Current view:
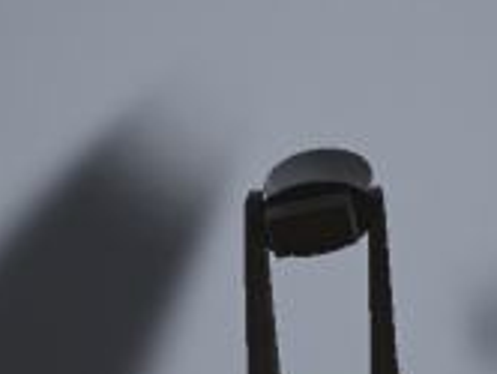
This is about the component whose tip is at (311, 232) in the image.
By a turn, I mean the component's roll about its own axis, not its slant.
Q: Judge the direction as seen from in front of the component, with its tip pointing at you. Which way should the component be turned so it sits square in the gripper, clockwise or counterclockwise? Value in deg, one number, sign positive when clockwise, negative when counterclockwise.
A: 10
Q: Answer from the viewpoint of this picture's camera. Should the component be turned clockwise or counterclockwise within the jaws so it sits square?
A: Clockwise
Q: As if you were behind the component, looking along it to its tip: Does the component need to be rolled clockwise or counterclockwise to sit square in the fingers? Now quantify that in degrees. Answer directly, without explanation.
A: Counterclockwise, 10°
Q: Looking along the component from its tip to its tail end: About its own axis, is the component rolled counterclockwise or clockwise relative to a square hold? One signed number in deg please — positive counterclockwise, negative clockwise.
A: 10
